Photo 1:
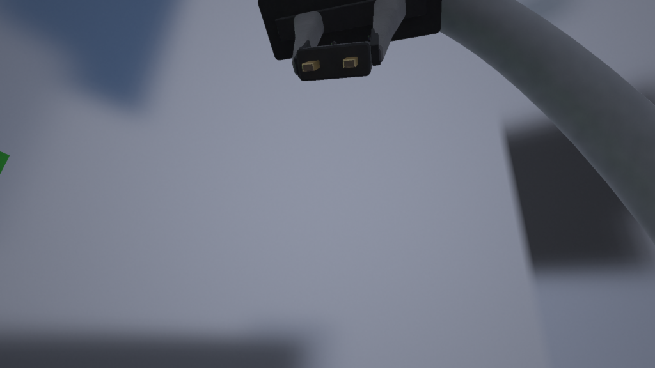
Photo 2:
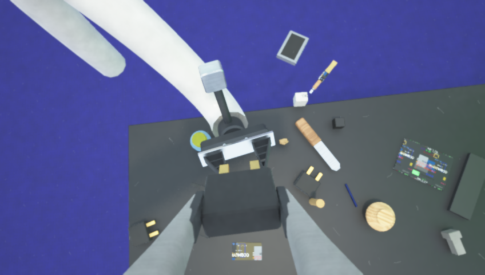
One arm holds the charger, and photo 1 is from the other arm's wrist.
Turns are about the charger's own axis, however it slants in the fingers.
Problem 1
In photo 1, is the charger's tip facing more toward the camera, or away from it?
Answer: toward

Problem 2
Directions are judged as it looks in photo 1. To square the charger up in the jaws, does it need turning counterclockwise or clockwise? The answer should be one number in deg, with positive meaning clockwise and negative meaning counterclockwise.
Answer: -4

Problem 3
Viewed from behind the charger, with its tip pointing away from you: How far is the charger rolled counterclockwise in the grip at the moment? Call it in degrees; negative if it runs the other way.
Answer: +4
